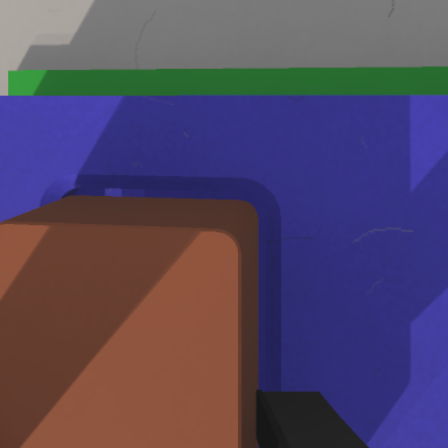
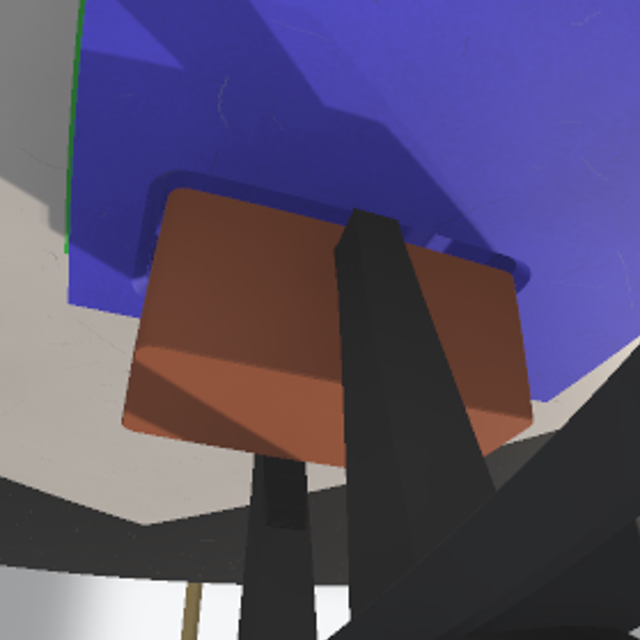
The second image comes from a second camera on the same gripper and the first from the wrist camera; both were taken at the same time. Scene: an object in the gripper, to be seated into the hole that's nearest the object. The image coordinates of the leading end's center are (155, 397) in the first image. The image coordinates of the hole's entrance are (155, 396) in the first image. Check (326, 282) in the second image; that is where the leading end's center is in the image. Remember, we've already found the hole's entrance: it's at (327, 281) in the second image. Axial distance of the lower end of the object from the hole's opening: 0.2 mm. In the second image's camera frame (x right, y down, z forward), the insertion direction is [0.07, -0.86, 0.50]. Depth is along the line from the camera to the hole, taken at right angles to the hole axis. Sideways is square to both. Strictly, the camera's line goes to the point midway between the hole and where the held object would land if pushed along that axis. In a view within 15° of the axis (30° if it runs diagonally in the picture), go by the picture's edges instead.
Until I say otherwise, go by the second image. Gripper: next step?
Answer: It's lined up and straight, so slide it straight in.
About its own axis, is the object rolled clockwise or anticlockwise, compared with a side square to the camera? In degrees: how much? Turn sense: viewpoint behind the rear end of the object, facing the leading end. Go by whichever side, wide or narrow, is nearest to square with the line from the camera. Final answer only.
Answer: clockwise, 19 degrees
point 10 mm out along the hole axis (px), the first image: (139, 427)
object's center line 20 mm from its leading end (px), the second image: (322, 402)
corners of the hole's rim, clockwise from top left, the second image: (166, 176), (525, 271), (438, 357), (142, 294)
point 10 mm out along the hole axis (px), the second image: (325, 337)
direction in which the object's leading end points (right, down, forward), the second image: [0.07, -0.86, 0.50]
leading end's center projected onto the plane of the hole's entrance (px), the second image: (327, 281)
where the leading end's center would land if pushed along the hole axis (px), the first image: (155, 396)
